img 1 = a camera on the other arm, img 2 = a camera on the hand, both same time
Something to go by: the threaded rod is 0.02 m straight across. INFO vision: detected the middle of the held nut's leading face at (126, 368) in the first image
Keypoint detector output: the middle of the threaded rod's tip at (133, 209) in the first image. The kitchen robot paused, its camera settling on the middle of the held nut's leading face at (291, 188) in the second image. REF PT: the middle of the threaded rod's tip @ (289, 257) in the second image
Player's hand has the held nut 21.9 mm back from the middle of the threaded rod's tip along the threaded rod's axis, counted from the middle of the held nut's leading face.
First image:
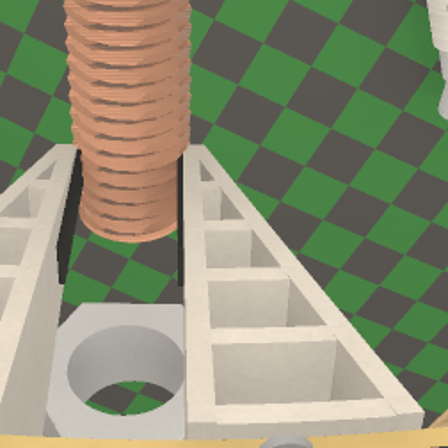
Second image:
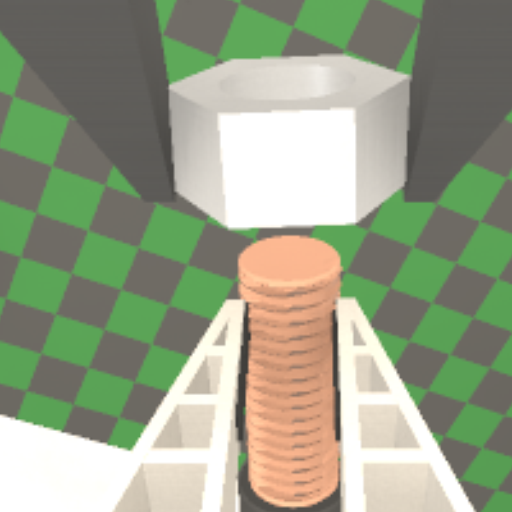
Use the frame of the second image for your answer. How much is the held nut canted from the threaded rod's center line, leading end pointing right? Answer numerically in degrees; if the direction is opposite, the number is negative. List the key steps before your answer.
Leading end at (291, 188)
10 mm back along its center line: (289, 126)
If it were straight, that would be at (290, 127)
The difference has a component of 1.6 px left
At about 6.52 px/mm, that's 1.6 / 6.52 = 0.2 mm
Its tail end leans asin(0.2 / 10) = 1° that way, so its leading end points right
Answer: 1

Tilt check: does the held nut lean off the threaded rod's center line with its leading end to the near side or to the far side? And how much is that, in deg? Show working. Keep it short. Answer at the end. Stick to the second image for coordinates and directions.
If it were straight, the held nut would be seen about 66° from end-on
It's seen about 70° from end-on
Its tail end leans 70 - 66 = 4° to the far side, so its leading end points to the near side
Answer: Near side, 4°

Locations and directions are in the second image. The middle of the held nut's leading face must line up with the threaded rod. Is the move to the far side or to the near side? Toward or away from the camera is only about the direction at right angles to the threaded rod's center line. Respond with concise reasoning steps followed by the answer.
The second image: leading end at (291, 188), threaded rod at (289, 257)
The first image: leading end at (126, 368), threaded rod at (133, 209)
Let g be the gap along the axis, d the offset away from the second image's camera, and s the offset to the right in the second image
s ≈ 0.7 mm
In the second image it looks 11.0 mm out along the axis: 0.88 g + 0.47 d = 11.0
In the first image it looks 28.3 mm out along the axis: 0.78 g - 0.62 d - 0.05 s = 28.3
Solving: g = 22.1 mm, d = -17.9 mm
Answer: Far side

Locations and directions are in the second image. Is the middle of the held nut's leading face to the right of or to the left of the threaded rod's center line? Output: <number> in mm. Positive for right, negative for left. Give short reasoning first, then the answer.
Leading end at (291, 188), threaded rod at (289, 257)
Gap along the axis ≈ 21.9 mm
Pushed straight on, it lands at (294, 306)
Its miss has a component of 4.1 px right
Scale that way ≈ 5.59 px/mm
Offset = 4.1 / 5.59 = 0.7 mm
Answer: 0.7
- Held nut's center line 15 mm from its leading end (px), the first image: (131, 417)
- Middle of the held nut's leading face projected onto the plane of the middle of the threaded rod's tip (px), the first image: (121, 278)

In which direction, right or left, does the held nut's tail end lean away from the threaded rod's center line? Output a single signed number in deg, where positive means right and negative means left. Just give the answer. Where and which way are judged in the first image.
2

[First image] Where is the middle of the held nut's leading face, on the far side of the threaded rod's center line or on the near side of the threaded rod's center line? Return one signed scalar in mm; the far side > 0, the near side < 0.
-17.9

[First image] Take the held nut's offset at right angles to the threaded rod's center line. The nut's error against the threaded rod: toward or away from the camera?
Toward
